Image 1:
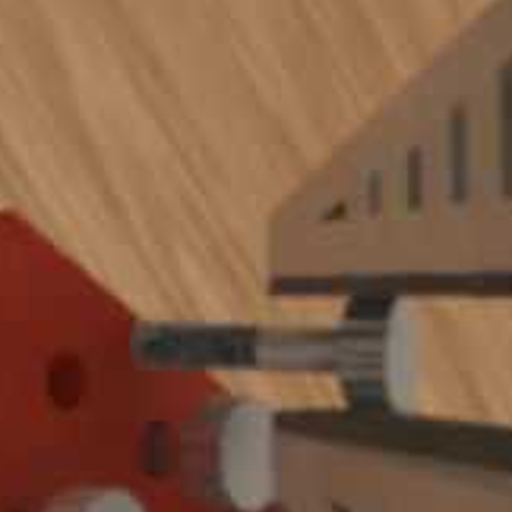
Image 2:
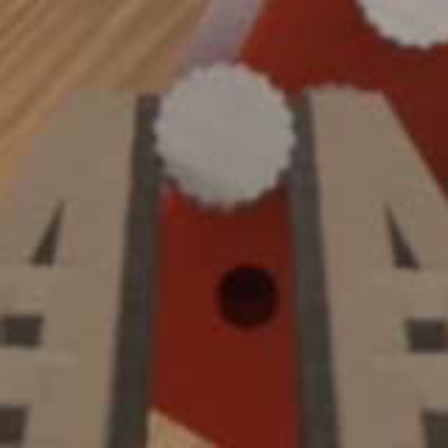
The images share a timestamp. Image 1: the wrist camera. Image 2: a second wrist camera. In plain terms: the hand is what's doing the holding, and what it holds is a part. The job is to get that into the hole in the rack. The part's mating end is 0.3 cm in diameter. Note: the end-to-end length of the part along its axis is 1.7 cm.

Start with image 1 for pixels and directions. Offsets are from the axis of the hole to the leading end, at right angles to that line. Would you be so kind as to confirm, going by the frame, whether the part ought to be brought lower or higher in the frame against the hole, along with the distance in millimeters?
Lower, 2.4 mm

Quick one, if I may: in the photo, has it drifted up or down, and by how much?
Up, 2.4 mm

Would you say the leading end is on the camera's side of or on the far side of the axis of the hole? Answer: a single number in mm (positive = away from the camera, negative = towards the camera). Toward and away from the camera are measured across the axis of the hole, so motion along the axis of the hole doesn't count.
6.9

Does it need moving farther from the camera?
No.

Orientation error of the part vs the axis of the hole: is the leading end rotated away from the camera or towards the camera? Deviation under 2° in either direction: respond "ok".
Towards

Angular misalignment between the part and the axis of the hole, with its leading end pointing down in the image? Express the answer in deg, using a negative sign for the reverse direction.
-1

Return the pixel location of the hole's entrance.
[67, 379]

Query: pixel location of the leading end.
[141, 342]

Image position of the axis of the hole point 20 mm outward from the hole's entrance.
[356, 387]

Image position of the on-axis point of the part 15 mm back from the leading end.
[369, 352]

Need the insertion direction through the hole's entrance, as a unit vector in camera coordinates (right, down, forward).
[-0.80, 0.05, 0.60]

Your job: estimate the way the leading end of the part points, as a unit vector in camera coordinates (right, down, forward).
[-0.91, 0.00, 0.42]

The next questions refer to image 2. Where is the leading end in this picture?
[214, 178]

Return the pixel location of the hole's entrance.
[247, 297]

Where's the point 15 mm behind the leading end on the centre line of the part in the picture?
[223, 139]

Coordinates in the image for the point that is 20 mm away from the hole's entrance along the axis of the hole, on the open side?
[253, 360]

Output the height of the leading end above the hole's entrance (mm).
0.4 mm

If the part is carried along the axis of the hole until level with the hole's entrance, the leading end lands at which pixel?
[214, 178]

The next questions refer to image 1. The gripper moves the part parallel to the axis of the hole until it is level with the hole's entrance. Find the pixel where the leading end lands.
[135, 342]
